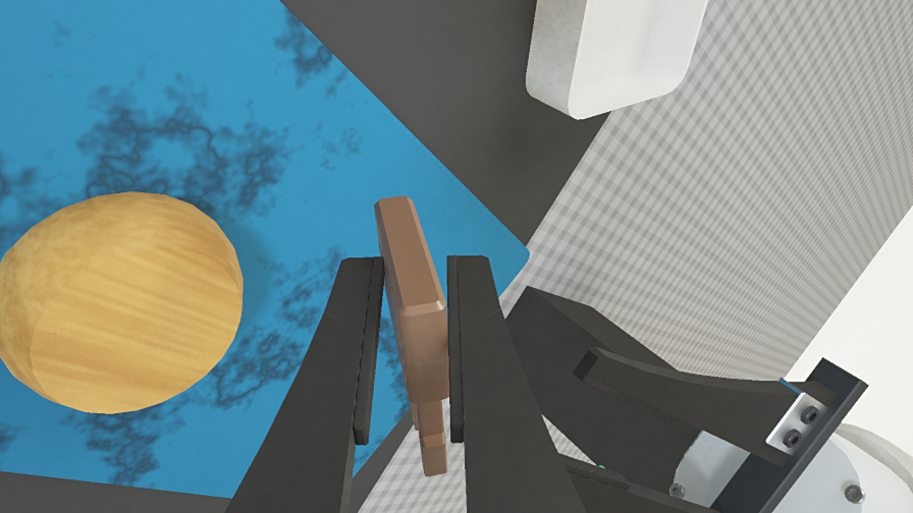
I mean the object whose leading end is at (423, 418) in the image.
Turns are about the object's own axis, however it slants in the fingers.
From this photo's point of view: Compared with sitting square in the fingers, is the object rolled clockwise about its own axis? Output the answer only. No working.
no

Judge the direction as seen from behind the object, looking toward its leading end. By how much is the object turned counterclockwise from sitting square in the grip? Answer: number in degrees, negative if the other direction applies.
11

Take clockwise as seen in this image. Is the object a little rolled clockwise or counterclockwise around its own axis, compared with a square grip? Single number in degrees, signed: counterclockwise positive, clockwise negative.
11

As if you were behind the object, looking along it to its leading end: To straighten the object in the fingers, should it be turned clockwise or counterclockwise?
clockwise
